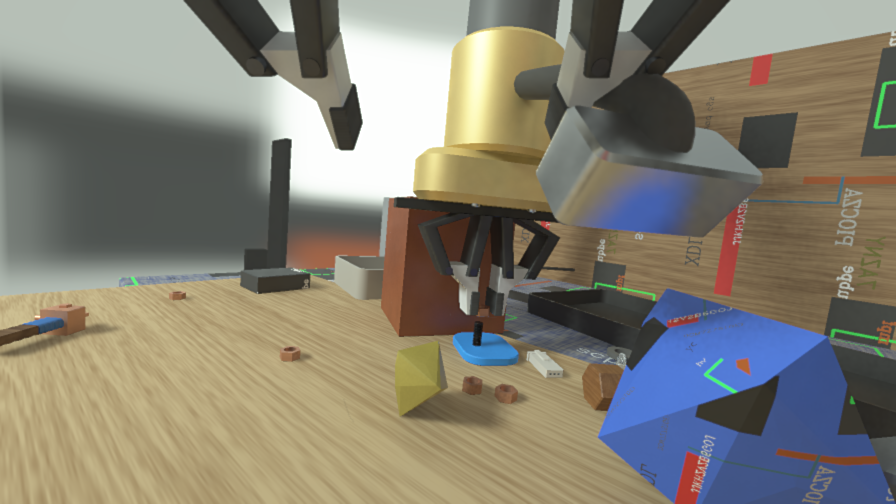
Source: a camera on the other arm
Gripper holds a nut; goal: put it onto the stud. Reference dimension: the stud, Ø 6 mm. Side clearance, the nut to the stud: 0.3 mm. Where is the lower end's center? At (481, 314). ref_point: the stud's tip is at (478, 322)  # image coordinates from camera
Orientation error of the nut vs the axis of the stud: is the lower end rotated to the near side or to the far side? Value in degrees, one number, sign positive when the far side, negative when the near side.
2
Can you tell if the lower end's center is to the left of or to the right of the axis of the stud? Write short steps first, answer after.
Lower end at (481, 314), stud at (478, 322)
Gap along the axis ≈ 5.9 mm
Pushed straight on, it lands at (480, 323)
Its miss has a component of 1.9 px right
Scale that way ≈ 1.57 px/mm
Offset = 1.9 / 1.57 = 1.2 mm
So: right
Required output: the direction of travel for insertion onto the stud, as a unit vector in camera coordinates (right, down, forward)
[-0.09, 0.99, 0.10]
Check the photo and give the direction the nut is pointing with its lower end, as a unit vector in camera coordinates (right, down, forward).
[-0.02, 0.99, 0.12]
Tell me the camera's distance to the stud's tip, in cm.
23.5 cm
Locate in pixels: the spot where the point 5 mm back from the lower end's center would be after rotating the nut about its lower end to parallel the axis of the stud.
(482, 306)
